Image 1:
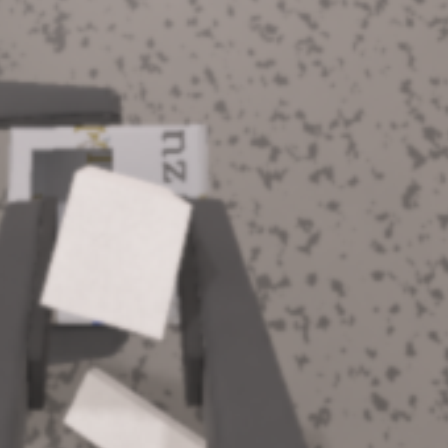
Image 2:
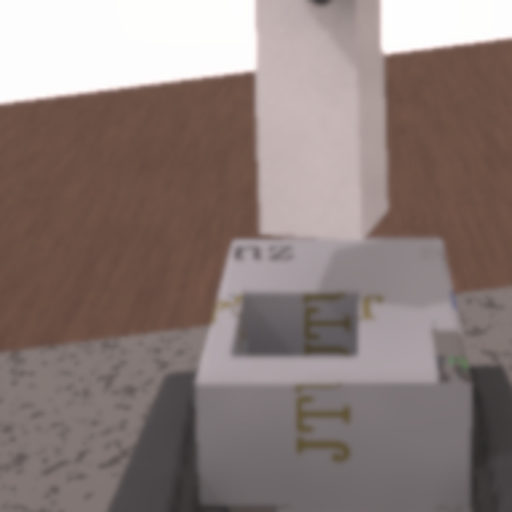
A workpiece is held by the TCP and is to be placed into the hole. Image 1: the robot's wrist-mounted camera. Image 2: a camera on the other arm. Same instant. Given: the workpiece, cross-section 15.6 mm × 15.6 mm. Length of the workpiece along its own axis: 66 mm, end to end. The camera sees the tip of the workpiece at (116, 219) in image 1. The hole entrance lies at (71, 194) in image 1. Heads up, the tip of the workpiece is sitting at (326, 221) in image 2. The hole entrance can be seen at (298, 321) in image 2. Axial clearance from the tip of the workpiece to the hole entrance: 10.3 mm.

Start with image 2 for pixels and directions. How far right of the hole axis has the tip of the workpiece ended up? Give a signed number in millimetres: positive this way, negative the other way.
4.4
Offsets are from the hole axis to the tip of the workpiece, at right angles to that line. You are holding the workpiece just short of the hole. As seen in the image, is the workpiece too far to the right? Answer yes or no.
Yes
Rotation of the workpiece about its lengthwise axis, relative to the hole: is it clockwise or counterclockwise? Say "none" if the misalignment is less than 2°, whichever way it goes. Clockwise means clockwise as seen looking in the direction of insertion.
clockwise
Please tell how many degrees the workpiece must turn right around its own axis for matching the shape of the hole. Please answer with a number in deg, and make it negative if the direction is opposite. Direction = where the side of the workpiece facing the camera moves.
16
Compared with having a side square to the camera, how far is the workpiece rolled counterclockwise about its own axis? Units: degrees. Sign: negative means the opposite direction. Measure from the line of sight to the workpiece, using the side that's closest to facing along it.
-18
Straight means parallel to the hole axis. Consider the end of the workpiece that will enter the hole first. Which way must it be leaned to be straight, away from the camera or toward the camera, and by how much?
Away from the camera, 8°
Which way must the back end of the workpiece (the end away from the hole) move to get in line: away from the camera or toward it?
Toward it
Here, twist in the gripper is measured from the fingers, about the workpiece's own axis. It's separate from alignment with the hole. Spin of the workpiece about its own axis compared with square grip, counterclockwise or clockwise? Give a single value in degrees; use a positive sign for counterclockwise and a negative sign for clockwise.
-15
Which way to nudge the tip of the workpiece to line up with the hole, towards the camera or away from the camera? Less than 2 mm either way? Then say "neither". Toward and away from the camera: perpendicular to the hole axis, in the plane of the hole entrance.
towards
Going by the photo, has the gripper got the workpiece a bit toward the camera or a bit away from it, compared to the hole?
A bit away from the camera, 10.7 mm.
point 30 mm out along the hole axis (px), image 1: (39, 205)
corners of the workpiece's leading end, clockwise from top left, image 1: (89, 165), (166, 187), (145, 275), (66, 251)
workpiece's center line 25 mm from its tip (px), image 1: (117, 229)
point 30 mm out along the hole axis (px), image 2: (294, 123)
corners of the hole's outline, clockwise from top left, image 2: (244, 291), (358, 290), (359, 355), (230, 356)
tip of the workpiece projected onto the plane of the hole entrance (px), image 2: (327, 283)
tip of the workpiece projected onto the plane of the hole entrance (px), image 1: (124, 214)
